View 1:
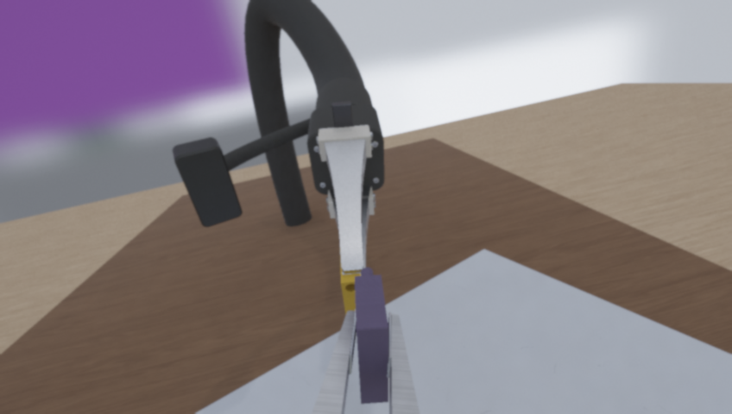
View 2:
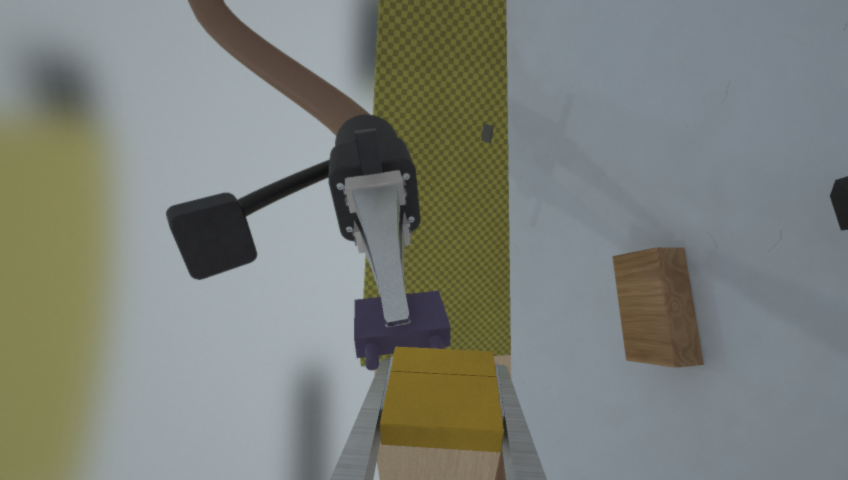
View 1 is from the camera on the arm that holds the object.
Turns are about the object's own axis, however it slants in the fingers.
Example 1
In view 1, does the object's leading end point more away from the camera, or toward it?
away
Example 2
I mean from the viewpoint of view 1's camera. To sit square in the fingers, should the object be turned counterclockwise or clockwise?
clockwise
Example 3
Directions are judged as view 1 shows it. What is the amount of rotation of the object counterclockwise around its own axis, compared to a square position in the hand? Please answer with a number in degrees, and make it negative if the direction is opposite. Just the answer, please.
+4
